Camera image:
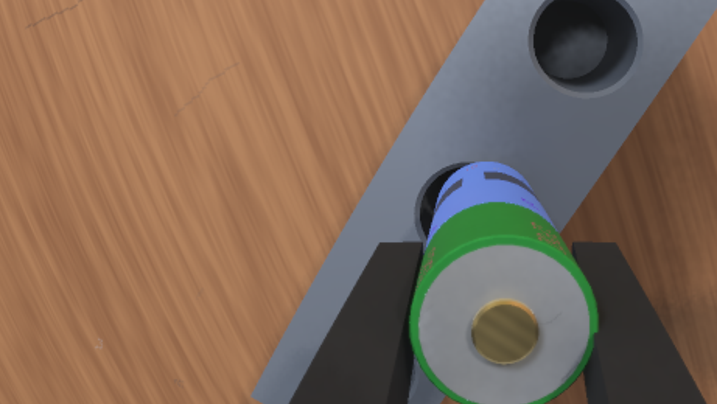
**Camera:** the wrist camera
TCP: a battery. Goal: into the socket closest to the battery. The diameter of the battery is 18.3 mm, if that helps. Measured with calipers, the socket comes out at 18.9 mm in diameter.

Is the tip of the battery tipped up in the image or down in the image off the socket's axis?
Down
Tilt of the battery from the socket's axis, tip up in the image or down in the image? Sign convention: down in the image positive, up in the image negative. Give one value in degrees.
4
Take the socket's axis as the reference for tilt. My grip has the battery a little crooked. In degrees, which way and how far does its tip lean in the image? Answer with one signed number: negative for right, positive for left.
3°
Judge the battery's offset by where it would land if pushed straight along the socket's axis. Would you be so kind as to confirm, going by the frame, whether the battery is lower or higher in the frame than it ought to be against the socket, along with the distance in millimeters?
Higher, 1.9 mm
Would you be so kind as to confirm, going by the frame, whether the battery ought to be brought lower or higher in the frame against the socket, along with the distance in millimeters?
Lower, 1.9 mm
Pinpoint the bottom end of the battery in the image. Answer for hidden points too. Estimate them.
(486, 210)
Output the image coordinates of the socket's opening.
(469, 216)
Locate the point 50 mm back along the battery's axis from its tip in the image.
(498, 286)
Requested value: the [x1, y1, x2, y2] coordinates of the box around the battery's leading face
[436, 161, 536, 259]
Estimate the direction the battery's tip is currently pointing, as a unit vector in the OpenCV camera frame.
[-0.04, -0.29, 0.96]
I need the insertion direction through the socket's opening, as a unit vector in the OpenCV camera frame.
[0.02, -0.35, 0.93]
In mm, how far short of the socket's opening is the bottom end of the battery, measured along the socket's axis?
Can't tell exactly when looking along the axis: about 0 to 12 mm. A look from the side would help.
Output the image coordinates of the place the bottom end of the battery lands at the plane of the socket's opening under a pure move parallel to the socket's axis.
(487, 206)
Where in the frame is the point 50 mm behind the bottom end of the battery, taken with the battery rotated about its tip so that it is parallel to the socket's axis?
(472, 314)
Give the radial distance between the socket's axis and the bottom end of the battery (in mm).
3.8 mm
